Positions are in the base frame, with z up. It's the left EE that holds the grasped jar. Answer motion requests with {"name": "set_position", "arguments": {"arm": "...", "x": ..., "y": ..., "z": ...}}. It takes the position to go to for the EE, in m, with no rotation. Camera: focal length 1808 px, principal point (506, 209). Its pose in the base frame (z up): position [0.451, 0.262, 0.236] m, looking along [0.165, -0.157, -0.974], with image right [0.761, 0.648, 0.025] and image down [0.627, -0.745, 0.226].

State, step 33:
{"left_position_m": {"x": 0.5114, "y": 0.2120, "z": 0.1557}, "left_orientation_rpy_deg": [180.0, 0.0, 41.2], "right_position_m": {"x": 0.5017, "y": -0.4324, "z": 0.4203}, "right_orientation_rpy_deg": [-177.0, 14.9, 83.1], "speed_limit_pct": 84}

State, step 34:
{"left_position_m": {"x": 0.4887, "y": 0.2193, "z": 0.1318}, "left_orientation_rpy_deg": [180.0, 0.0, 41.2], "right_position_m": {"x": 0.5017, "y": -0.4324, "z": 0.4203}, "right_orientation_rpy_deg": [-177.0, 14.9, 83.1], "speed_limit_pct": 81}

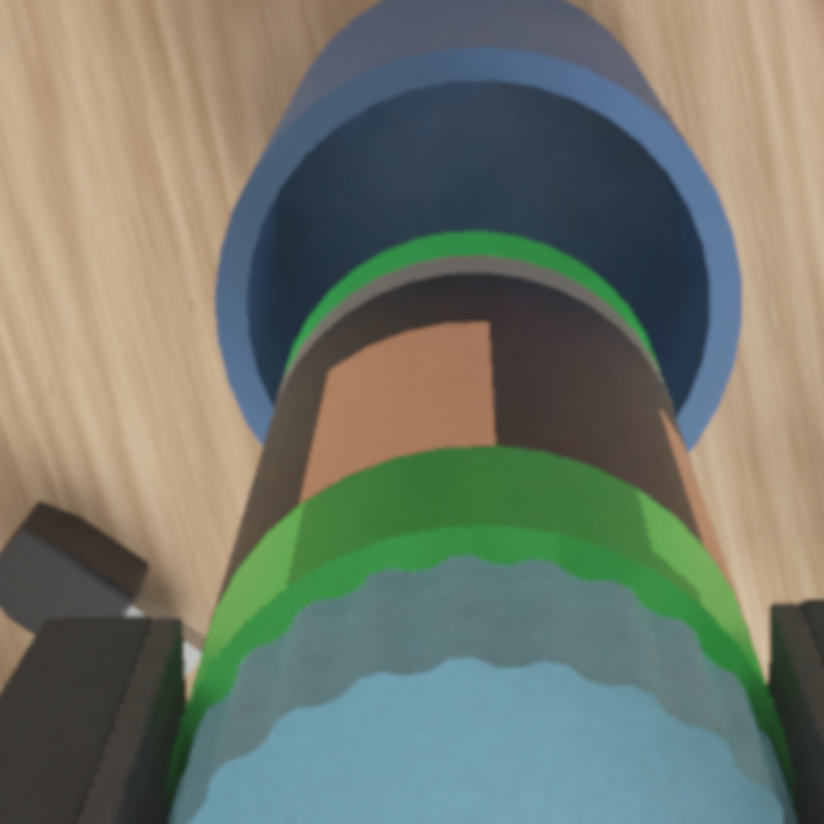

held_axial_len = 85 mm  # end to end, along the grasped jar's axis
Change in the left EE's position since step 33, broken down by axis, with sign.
{"x": -0.0227, "y": 0.0073, "z": -0.0239}
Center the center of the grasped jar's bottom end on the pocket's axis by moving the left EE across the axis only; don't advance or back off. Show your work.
Now at {"x": 0.4887, "y": 0.2193, "z": 0.1318}
Move by {"x": -0.0050, "y": 0.0071, "z": 0.0000}
x: 0.4887 - 0.0050 = 0.4837
y: 0.2193 + 0.0071 = 0.2264
z: 0.1318 + 0.0000 = 0.1318
So: {"name": "set_position", "arguments": {"arm": "left", "x": 0.4837, "y": 0.2264, "z": 0.1318}}
